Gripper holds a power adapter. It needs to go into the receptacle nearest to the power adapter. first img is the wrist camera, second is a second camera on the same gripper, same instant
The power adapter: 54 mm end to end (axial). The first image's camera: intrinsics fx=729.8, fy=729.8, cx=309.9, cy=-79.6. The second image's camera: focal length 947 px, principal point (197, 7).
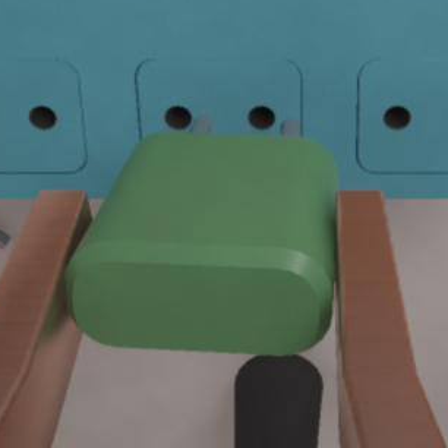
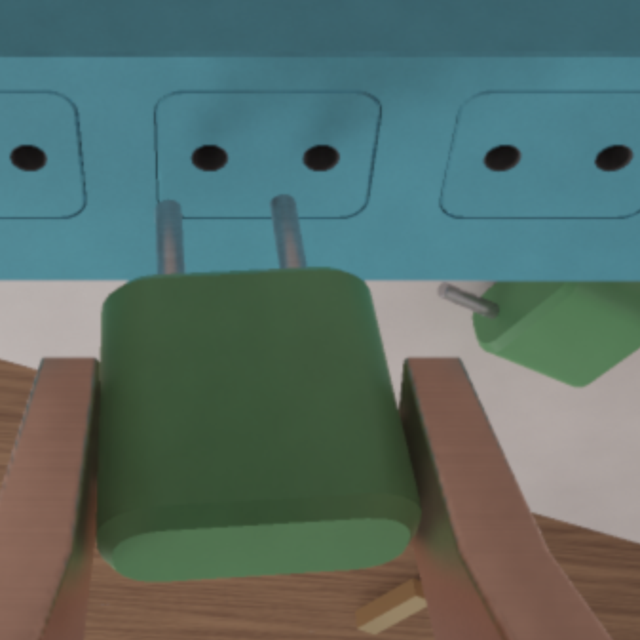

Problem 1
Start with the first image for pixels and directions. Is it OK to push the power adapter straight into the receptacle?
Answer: No. Tilt the power adapter's rear end 4° right and 3° away from the camera, pivoting on its leading end. Shift the power adapter 6.3 mm left and 4.3 mm away from the camera. Then guide it straight in.

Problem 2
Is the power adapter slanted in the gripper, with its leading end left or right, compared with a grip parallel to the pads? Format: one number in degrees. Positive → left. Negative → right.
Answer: -3

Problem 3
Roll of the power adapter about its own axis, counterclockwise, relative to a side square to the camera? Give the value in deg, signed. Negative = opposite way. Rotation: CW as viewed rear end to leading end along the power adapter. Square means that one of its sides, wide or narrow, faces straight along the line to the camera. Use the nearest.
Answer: +16
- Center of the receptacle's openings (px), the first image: (219, 117)
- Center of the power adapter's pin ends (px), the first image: (247, 124)
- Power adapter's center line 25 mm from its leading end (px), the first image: (228, 192)
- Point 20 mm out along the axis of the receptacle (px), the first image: (208, 172)
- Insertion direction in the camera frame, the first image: [0.00, -0.29, 0.96]
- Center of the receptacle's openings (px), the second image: (265, 158)
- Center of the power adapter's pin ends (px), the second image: (225, 203)
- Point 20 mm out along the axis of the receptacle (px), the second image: (273, 250)
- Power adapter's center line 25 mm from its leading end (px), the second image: (239, 339)
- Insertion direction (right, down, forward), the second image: [0.00, -0.57, 0.82]
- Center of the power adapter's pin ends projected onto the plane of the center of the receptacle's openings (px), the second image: (224, 171)
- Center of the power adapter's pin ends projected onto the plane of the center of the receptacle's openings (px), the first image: (250, 106)
